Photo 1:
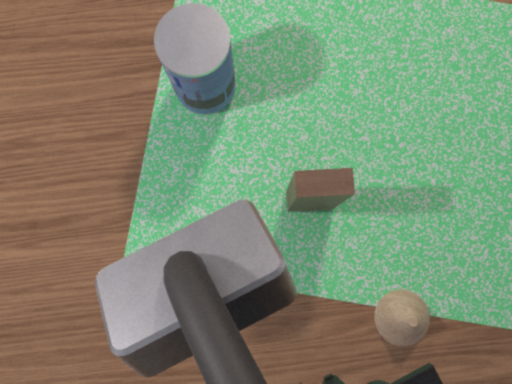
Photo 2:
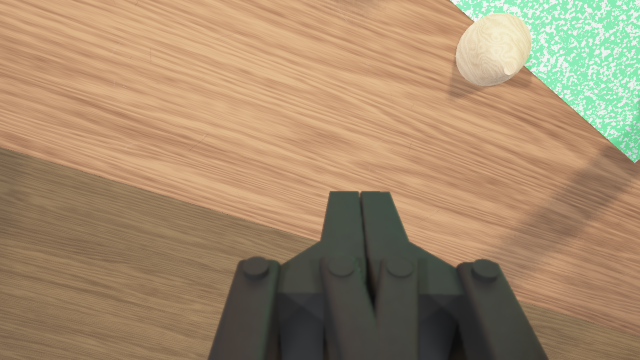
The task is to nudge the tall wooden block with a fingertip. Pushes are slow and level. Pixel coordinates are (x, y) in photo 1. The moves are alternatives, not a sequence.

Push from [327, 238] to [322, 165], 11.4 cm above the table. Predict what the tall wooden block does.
It starts to tip over.

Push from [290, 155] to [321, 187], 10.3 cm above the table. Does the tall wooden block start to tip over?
Yes.

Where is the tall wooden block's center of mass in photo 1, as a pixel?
[316, 192]
